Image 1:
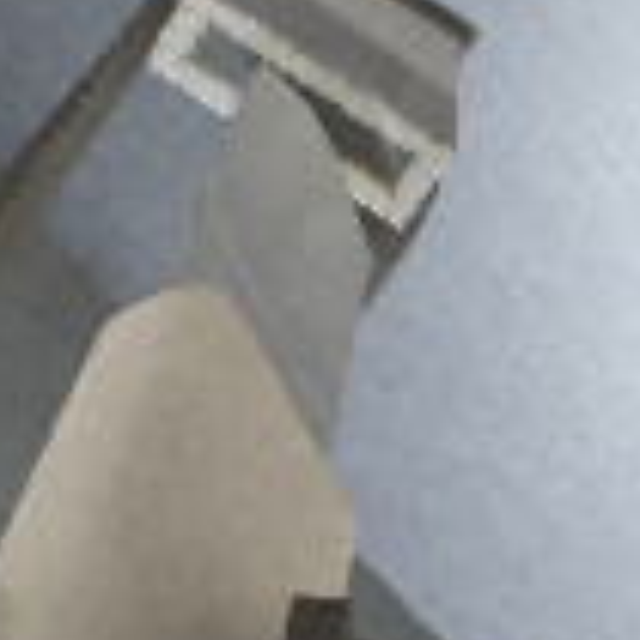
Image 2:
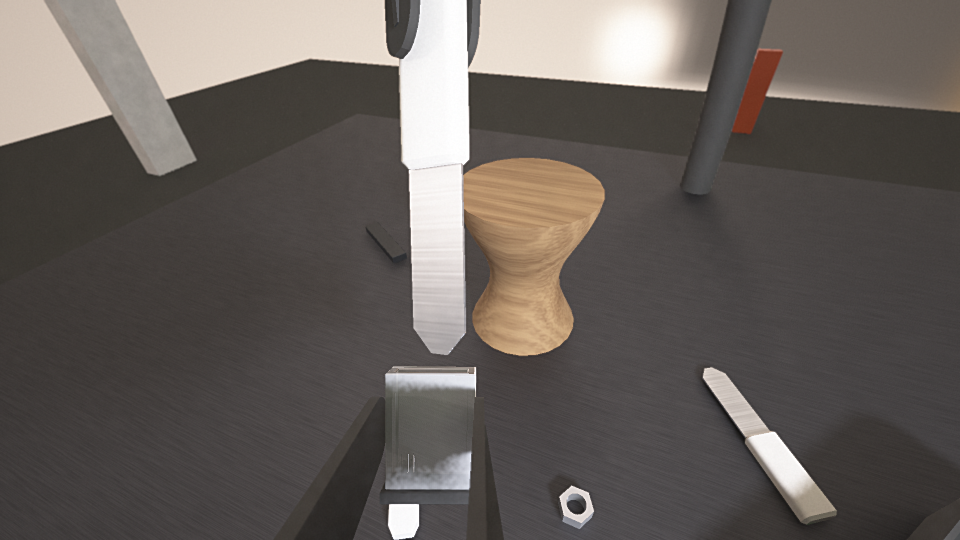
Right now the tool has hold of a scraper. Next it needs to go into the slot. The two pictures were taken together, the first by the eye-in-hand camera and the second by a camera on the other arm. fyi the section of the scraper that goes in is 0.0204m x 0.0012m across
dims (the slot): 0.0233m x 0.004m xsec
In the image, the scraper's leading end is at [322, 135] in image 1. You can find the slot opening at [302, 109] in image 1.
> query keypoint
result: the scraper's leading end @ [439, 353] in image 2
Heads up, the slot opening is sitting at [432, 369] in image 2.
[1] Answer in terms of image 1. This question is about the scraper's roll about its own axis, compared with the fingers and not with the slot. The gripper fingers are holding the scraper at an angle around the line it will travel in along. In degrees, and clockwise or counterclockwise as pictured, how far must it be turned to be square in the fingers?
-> 28 degrees, clockwise

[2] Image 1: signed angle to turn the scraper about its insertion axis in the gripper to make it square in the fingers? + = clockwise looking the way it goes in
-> +28°

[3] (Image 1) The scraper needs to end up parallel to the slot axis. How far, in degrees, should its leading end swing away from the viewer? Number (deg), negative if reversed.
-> 1

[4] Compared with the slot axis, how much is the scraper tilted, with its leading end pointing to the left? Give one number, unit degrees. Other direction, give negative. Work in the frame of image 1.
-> -2

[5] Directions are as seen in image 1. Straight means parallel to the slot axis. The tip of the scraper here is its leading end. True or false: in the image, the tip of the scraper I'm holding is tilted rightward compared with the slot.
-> True

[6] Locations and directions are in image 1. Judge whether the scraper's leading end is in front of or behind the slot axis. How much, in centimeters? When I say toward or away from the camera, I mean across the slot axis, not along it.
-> 0.04 cm behind

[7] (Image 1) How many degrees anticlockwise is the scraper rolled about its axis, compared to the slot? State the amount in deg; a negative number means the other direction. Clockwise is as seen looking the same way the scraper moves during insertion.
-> -29

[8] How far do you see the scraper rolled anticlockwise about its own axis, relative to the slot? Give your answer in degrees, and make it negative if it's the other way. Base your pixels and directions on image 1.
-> -29

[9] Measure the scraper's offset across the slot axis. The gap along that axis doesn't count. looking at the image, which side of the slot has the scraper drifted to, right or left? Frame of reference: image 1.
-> right

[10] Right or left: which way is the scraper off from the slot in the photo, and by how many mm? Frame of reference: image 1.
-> Right, 2.3 mm
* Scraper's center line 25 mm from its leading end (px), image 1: [291, 234]
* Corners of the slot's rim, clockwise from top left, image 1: [209, 24], [417, 158], [393, 192], [186, 58]
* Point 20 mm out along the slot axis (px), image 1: [286, 179]
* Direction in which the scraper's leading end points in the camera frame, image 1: [0.06, -0.23, 0.97]
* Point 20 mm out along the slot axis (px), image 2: [432, 310]
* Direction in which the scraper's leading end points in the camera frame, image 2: [0.01, 1.00, 0.07]
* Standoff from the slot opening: 0.53 cm
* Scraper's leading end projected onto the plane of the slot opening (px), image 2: [439, 369]
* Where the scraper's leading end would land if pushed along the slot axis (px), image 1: [325, 118]
